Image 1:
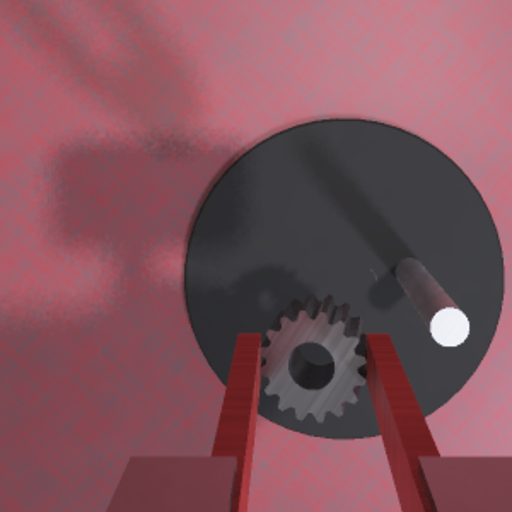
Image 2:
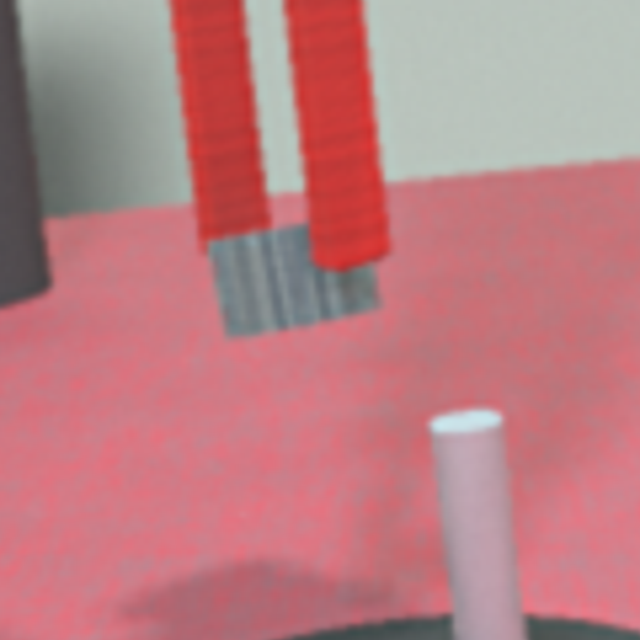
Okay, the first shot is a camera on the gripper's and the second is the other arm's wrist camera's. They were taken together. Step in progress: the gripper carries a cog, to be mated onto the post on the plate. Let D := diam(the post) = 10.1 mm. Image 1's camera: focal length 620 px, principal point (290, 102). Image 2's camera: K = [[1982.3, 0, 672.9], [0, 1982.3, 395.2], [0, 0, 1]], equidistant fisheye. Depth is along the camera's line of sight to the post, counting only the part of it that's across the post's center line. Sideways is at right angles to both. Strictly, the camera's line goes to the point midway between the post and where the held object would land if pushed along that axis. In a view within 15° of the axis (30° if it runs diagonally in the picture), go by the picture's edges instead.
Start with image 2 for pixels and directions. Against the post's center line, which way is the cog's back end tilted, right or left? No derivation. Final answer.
Left
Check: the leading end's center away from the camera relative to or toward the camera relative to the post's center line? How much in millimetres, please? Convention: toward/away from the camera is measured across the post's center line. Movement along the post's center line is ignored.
Away, 27.1 mm
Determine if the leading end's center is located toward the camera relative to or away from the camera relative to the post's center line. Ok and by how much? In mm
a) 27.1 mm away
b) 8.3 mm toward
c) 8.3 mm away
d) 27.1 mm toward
a
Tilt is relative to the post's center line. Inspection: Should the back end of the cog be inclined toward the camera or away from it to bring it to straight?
The back end should be inclined 9° toward the camera.
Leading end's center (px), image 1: (319, 343)
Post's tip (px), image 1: (449, 327)
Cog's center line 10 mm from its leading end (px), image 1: (314, 358)
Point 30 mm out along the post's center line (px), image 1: (486, 377)
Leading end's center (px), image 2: (304, 323)
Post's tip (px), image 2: (466, 421)
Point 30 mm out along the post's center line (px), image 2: (443, 207)
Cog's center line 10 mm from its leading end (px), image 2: (291, 257)
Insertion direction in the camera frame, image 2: [0.08, 0.96, 0.26]
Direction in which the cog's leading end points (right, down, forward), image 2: [0.18, 0.98, 0.12]
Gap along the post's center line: 10.8 mm
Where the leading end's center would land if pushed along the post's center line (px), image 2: (312, 392)
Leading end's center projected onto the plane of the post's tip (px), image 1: (317, 327)
